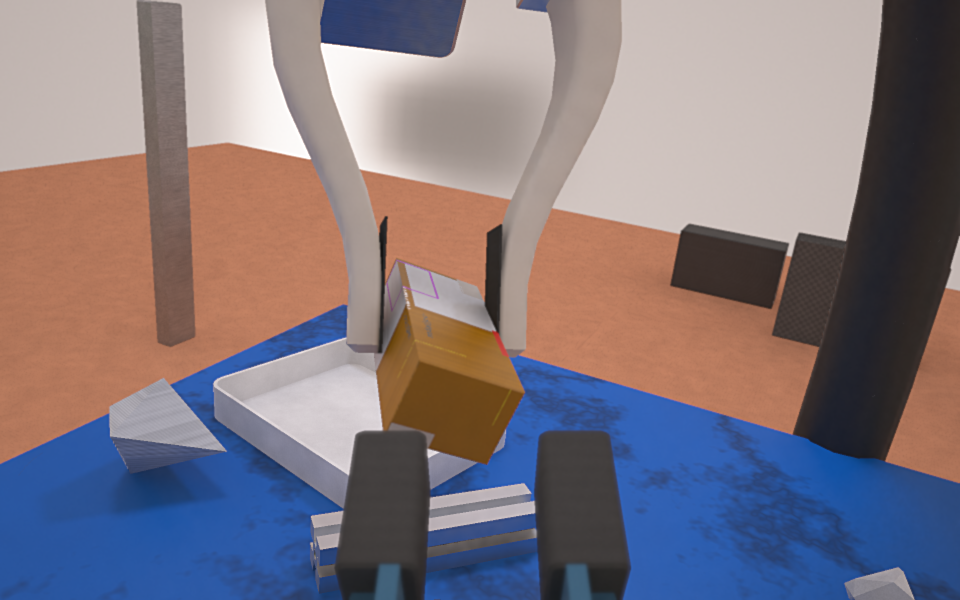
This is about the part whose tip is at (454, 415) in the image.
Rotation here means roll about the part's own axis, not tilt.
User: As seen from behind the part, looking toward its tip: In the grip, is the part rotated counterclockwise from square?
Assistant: Yes
